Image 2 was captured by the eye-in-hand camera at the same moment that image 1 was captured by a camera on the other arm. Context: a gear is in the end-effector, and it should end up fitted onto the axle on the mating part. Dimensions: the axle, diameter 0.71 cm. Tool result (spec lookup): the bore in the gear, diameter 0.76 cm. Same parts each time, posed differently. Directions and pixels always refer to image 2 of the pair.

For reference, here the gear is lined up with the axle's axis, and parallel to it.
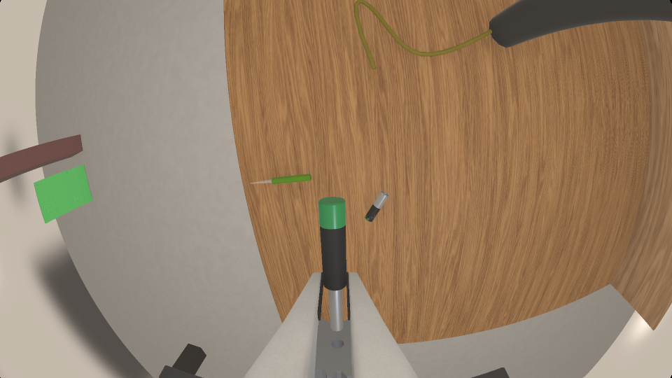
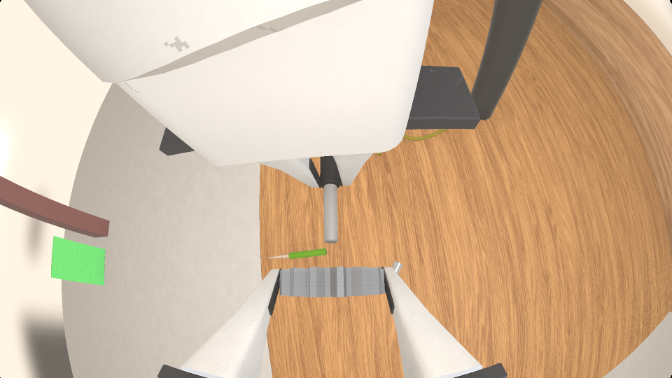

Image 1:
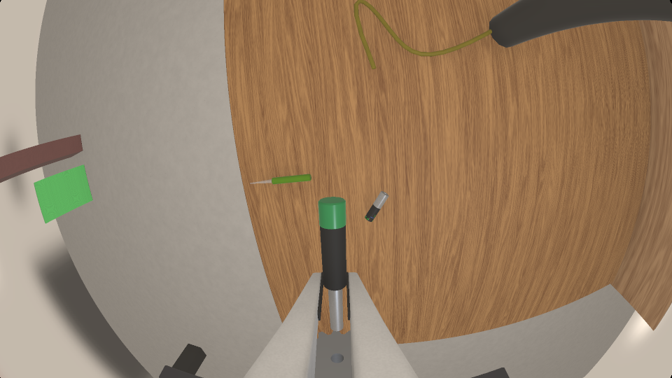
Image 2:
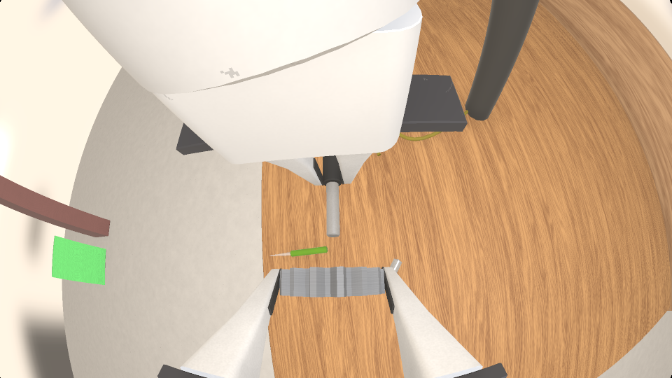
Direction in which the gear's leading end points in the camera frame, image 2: [-0.02, -0.91, 0.41]
